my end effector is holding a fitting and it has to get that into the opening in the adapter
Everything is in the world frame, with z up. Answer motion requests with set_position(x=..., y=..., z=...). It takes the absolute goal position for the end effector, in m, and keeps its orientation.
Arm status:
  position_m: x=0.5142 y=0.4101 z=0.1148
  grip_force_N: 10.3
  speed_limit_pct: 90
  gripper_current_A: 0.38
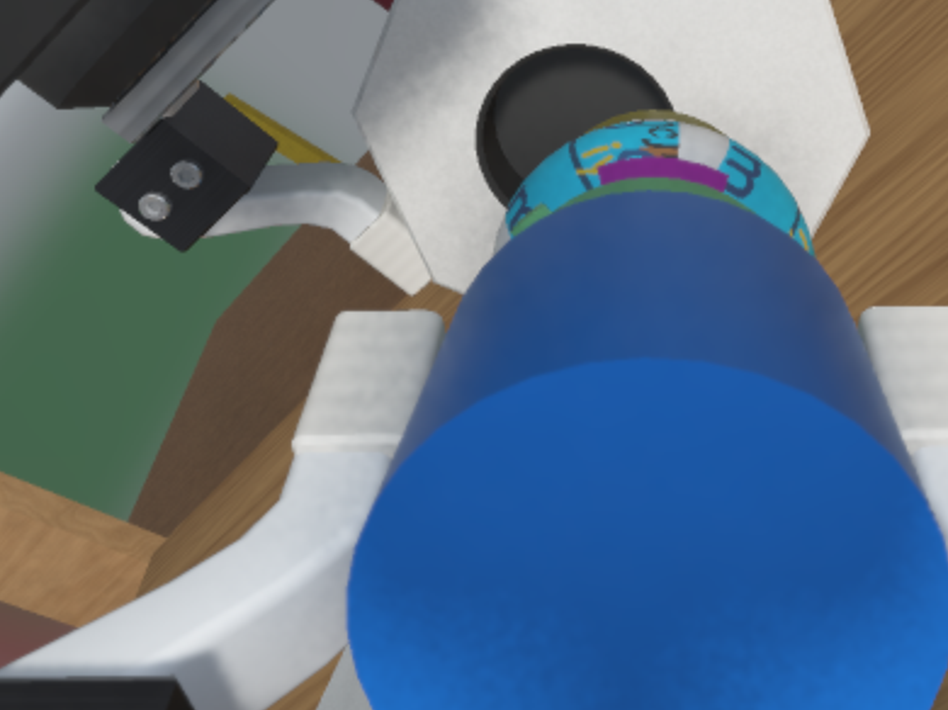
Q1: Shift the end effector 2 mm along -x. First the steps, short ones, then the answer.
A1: Now at x=0.5142 y=0.4101 z=0.1148
Move by x=-0.0020 y=0.0000 z=0.0000
x: 0.5142 - 0.0020 = 0.5122
y: 0.4101 + 0.0000 = 0.4101
z: 0.1148 + 0.0000 = 0.1148
=> set_position(x=0.5122, y=0.4101, z=0.1148)
